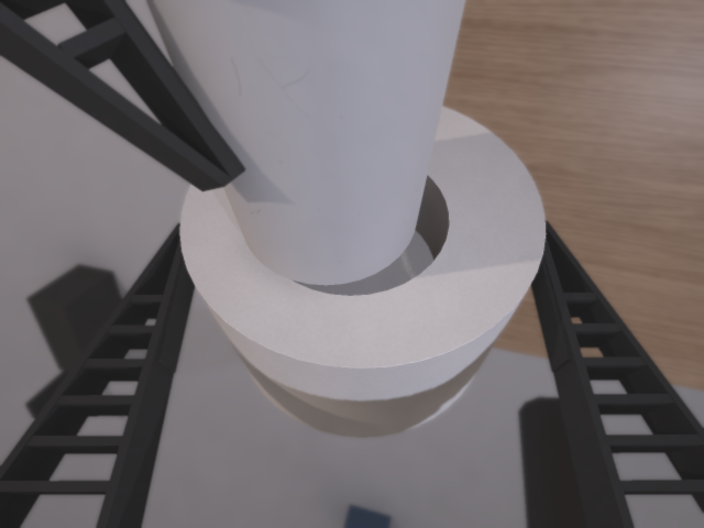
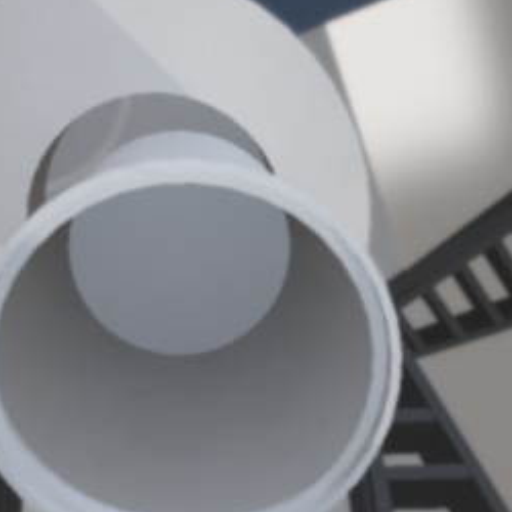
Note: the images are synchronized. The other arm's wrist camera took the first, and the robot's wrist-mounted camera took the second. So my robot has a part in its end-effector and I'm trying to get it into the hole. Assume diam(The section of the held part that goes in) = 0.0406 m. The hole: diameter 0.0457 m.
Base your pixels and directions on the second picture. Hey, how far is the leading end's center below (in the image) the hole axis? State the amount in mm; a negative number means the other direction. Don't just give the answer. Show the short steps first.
Leading end at x=179, y=250, hole at x=156, y=228
Gap along the axis ≈ 2.2 mm
Pushed straight in, it lands at x=179, y=247
Its miss has a component of 19.2 px down in the image
Scale that way ≈ 5.54 px/mm
Offset = 19.2 / 5.54 = 3.5 mm
Answer: 3.5

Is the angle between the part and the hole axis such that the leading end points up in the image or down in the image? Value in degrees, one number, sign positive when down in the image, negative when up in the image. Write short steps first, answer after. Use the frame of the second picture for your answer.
Leading end at x=179, y=250
50 mm back along its center line: x=183, y=353
If it were straight, that would be at x=182, y=359
The difference has a component of 5.4 px up in the image
At about 7.9 px/mm, that's 5.4 / 7.9 = 0.7 mm
Its back end leans asin(0.7 / 50) = 1° that way, so its leading end points down in the image
Answer: 1
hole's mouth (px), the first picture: x=352, y=212
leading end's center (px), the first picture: x=329, y=210
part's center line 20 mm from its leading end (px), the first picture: x=323, y=141
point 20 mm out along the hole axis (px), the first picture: x=350, y=145
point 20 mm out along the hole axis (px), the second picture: x=153, y=258
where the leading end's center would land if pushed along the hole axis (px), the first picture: x=330, y=216
